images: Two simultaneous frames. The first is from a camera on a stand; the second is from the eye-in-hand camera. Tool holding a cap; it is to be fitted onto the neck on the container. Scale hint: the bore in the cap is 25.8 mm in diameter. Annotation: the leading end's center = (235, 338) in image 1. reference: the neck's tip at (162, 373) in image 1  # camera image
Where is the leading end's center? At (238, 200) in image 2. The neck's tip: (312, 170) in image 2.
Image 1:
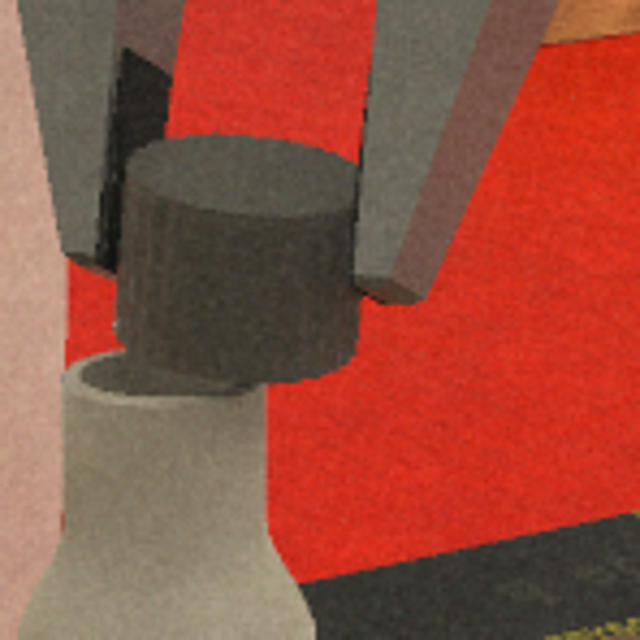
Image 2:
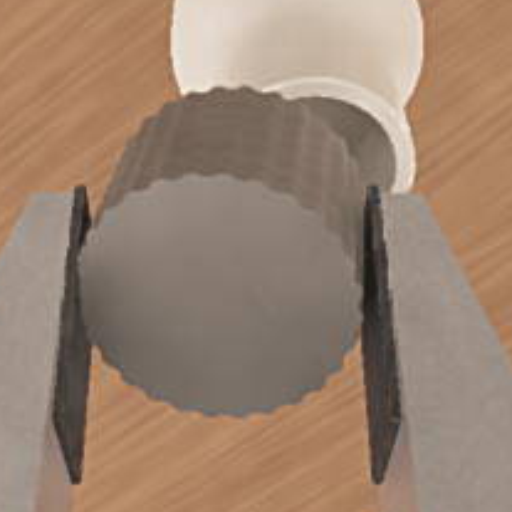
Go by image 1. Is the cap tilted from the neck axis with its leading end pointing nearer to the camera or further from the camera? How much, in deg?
6° further
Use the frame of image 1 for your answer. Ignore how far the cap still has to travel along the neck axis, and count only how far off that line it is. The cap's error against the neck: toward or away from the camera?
Toward
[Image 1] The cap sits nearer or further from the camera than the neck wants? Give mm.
Nearer, 2.1 mm.
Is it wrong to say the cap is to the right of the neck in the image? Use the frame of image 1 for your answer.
No
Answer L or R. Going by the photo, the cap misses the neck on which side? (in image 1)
R
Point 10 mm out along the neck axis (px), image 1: (161, 294)
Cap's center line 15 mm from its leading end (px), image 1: (245, 221)
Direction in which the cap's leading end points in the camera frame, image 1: [-0.07, 0.92, 0.38]
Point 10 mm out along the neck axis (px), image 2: (318, 216)
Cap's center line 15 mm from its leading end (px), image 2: (223, 269)
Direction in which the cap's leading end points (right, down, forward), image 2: [0.12, -0.42, 0.90]
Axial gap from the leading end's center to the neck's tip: 4.9 mm
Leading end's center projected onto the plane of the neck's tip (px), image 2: (238, 177)
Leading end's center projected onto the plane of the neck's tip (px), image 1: (235, 377)
